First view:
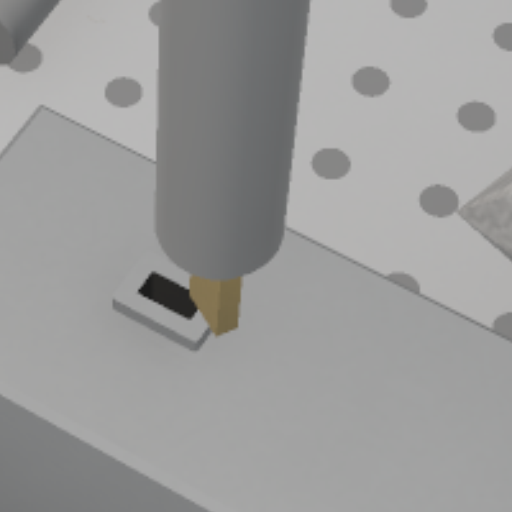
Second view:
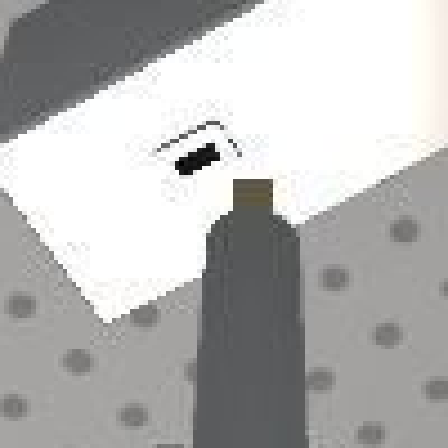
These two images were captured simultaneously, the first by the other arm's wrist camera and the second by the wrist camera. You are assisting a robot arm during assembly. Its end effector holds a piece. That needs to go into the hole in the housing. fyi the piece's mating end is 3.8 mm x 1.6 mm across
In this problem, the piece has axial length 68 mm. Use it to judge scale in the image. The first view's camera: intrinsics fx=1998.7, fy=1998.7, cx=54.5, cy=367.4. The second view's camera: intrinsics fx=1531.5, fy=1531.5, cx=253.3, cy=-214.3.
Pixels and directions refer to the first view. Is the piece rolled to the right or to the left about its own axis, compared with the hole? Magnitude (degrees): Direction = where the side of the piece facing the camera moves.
left, 31.2°

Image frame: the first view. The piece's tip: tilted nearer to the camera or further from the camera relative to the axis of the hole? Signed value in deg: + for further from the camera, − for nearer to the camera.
-1.6

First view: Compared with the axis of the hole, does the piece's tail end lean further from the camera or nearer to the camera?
further

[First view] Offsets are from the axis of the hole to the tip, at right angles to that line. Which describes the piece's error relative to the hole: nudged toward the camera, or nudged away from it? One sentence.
It's nudged toward the camera.

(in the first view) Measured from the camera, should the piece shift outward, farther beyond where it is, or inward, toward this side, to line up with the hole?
Outward
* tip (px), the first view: (213, 312)
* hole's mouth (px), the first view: (171, 295)
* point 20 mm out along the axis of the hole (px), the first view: (177, 116)
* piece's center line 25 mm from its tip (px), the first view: (230, 60)
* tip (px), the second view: (253, 184)
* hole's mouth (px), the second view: (196, 160)
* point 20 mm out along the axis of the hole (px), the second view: (192, 298)
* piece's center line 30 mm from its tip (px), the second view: (250, 422)
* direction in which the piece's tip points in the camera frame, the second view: [0.01, -0.30, 0.95]
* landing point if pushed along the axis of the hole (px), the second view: (252, 156)
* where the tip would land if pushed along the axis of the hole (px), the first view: (210, 348)

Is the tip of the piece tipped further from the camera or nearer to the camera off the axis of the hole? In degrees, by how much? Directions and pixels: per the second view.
further, 0.8°
